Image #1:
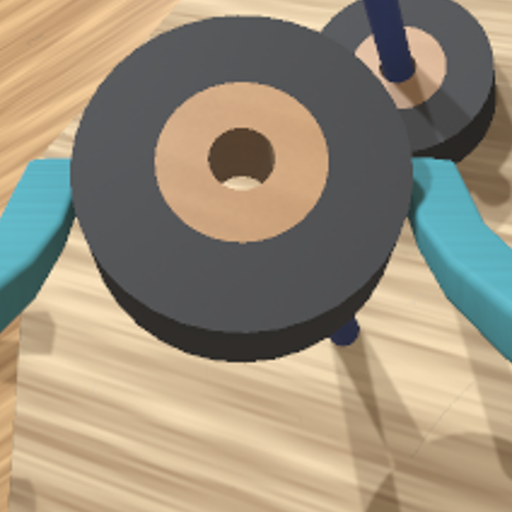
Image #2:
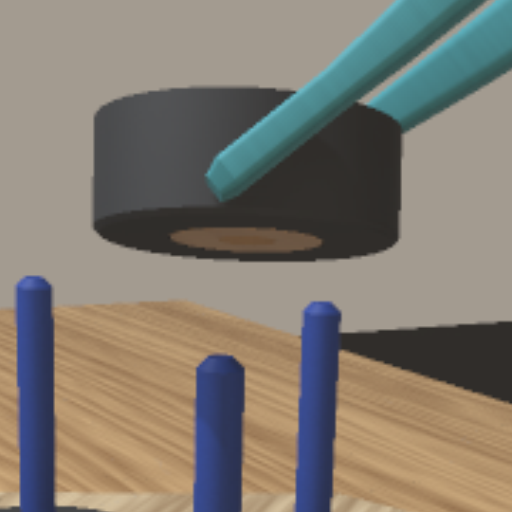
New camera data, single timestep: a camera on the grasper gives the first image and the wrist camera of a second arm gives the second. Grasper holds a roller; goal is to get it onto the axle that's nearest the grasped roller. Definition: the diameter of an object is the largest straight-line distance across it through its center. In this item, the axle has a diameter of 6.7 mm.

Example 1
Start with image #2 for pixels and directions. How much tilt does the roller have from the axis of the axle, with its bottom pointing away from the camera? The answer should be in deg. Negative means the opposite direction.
-15
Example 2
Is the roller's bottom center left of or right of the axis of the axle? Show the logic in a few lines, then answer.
Bottom at (246, 240), axle at (220, 356)
Gap along the axis ≈ 15.9 mm
Pushed straight on, it lands at (243, 357)
Its miss has a component of 22.8 px right
Scale that way ≈ 7.29 px/mm
Offset = 22.8 / 7.29 = 3.1 mm
Answer: Right
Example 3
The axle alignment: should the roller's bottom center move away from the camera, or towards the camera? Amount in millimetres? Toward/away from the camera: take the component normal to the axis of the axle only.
0.0 mm
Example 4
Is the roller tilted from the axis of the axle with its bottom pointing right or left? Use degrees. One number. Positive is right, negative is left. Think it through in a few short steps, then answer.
Bottom at (246, 240)
10 mm back along its center line: (248, 165)
If it were straight, that would be at (249, 163)
The difference has a component of 0.3 px left
At about 7.55 px/mm, that's 0.3 / 7.55 = 0.0 mm
Its back end leans asin(0.0 / 10) = 0° that way
Answer: 0
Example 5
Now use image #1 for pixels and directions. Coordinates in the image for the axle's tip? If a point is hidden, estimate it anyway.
(269, 223)
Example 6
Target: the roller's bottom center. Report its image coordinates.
(241, 204)
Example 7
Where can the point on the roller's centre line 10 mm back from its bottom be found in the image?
(241, 174)
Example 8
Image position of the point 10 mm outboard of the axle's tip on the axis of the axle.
(252, 198)
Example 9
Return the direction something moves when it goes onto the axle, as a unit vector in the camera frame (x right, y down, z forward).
[0.26, 0.52, 0.82]
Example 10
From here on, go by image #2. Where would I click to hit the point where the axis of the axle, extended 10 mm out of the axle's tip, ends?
(222, 283)
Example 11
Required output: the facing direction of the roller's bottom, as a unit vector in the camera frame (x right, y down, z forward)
[-0.02, 1.00, 0.04]
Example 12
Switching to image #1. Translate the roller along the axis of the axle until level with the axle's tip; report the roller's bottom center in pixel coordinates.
(269, 243)
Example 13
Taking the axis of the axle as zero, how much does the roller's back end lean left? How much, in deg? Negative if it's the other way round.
-15
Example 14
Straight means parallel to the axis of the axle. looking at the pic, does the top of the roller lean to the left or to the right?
right
